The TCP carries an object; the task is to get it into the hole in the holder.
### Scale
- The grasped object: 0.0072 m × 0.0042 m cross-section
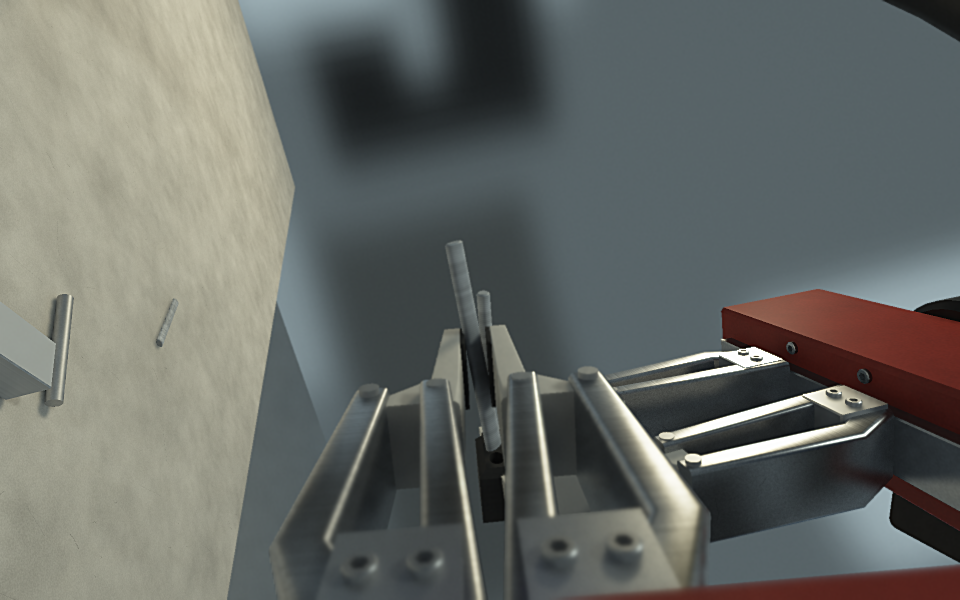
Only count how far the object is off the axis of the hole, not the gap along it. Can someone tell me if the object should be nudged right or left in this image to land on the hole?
It should be nudged right.
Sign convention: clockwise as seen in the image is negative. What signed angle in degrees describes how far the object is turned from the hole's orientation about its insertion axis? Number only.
-31.6
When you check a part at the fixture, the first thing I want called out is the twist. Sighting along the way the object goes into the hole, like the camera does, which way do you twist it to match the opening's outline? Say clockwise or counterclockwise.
counterclockwise
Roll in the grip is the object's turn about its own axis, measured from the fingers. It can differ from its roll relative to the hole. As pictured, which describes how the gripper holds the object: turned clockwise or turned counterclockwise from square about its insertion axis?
It's held turned clockwise from square.
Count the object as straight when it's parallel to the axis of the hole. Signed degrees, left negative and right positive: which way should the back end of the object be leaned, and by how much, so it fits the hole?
+6.5°
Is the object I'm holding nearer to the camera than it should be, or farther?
It's farther than it should be.
